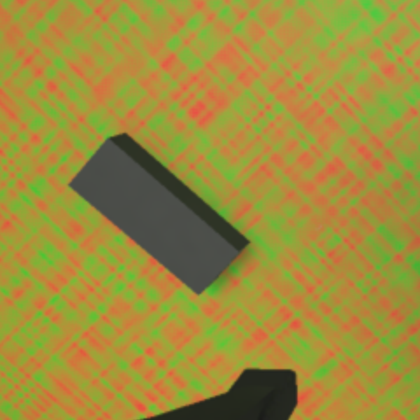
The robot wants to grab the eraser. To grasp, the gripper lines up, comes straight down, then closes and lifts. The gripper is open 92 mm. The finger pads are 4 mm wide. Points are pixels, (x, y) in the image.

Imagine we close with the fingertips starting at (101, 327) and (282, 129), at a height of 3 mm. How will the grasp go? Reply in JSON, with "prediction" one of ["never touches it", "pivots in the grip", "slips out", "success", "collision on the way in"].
{"prediction": "success"}
